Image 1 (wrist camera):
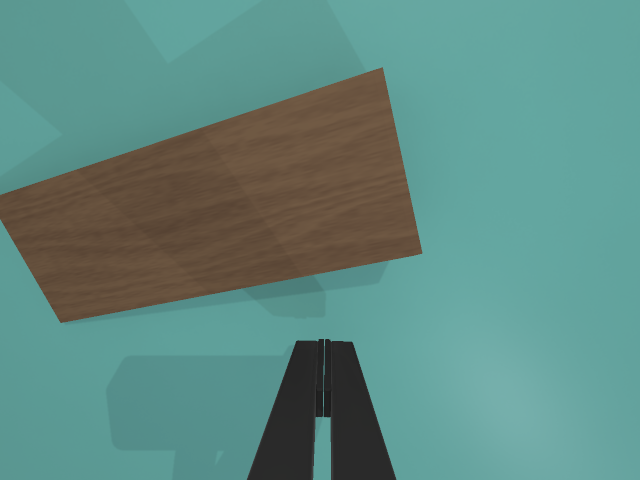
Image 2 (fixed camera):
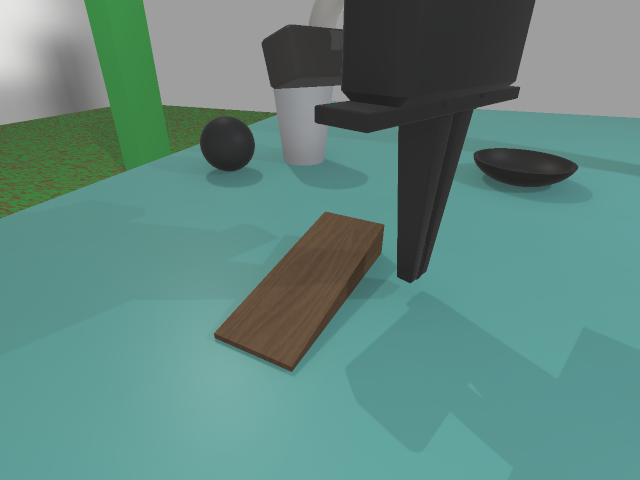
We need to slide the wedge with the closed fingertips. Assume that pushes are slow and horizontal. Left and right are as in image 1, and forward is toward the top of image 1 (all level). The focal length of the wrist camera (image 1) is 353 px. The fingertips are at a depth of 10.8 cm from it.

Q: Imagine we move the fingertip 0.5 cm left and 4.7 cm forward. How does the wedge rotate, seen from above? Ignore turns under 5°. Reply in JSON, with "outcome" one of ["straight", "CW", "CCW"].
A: {"outcome": "CCW"}
